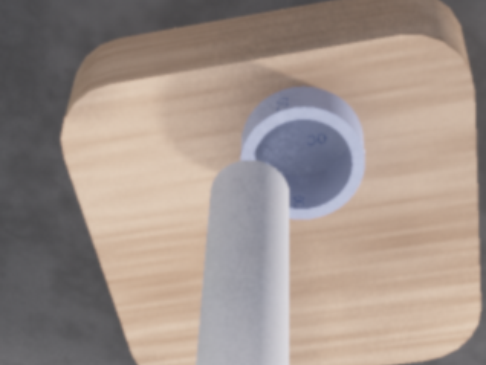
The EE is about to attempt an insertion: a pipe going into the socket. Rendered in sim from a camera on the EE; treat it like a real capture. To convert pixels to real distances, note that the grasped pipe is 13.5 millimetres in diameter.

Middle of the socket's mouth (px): (302, 165)
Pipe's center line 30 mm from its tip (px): (244, 306)
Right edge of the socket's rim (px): (352, 166)
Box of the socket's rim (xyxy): [252, 119, 352, 209]
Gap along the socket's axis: 7.5 mm
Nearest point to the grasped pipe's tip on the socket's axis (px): (302, 190)
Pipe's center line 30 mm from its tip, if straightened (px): (244, 306)
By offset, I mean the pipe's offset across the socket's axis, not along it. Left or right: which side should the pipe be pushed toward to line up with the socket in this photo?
right
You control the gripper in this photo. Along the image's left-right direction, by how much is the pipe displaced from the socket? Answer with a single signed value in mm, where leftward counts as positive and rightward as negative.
+9.0 mm
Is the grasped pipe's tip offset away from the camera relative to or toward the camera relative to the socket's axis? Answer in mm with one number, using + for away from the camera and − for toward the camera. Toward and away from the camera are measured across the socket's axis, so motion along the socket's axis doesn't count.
1.1
